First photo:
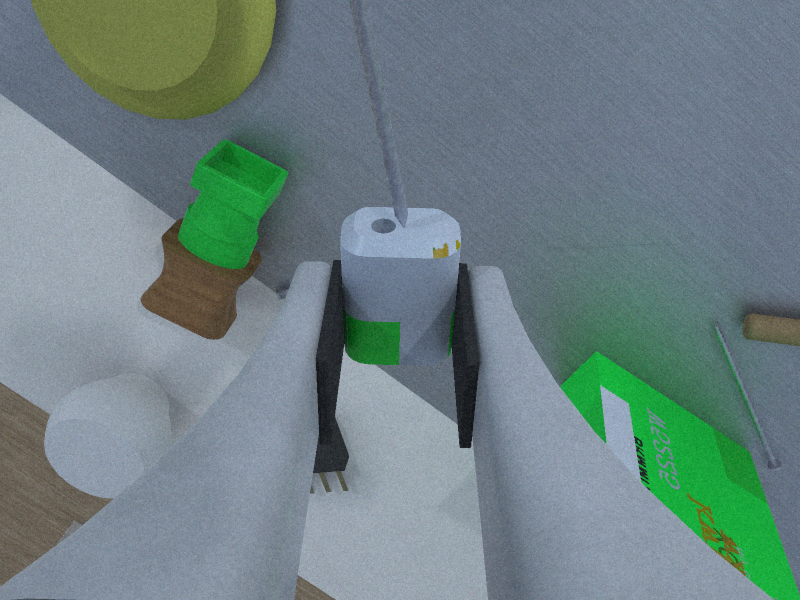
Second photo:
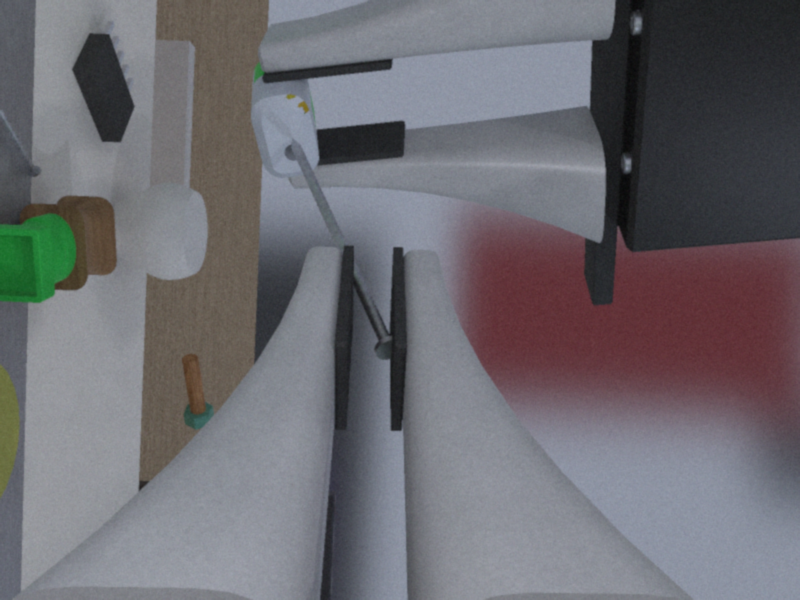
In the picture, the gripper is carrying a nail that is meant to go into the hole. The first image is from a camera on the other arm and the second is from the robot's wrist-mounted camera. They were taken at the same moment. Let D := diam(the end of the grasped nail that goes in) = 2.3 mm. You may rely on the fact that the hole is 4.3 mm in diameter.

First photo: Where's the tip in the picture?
x=404, y=227

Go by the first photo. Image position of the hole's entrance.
x=383, y=225

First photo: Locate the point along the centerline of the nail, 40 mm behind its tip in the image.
x=362, y=18

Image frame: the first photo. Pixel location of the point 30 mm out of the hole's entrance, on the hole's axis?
x=384, y=58

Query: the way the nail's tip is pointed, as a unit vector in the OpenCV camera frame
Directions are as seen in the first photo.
[0.14, 0.60, 0.79]

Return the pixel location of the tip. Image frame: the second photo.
x=292, y=138

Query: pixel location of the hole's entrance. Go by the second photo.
x=293, y=152

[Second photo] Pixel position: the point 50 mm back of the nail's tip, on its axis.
x=356, y=277

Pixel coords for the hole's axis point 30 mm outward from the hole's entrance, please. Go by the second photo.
x=296, y=217

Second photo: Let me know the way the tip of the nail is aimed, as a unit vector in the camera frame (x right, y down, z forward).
[-0.34, -0.67, 0.66]

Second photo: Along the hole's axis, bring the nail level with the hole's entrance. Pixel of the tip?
x=292, y=138

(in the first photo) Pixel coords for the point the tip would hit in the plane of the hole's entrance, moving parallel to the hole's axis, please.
x=404, y=228

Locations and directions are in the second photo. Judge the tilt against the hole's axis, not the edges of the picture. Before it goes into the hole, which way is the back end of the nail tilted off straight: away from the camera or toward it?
The back end is tilted 7° away from the camera.

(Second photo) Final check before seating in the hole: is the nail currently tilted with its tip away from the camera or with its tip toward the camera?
It is tilted with its tip 7° toward the camera.

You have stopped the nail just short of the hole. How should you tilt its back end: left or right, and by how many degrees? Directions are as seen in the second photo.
Left, 13°

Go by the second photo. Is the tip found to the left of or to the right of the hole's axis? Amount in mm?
left, 0.1 mm

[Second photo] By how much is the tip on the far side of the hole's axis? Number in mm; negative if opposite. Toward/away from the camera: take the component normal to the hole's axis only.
-3.6

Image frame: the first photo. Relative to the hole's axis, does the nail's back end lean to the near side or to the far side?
near side

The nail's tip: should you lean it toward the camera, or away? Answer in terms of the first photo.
toward
